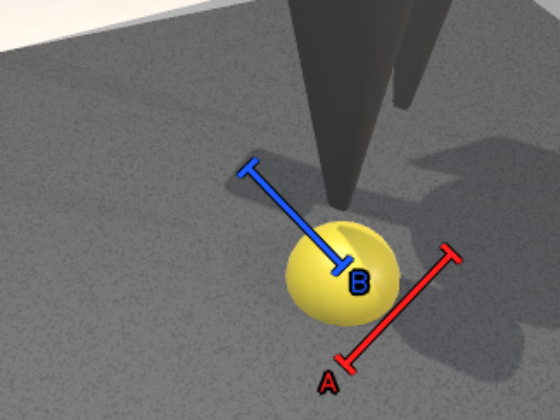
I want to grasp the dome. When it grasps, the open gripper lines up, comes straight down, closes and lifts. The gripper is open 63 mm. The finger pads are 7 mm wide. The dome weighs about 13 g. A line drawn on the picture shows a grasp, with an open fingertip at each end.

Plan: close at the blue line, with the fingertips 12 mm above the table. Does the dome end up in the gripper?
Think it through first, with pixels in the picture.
Open fingertips: (247, 167) and (342, 265)
Way in: a finger hits the dome at (349, 247).
Answer: No.
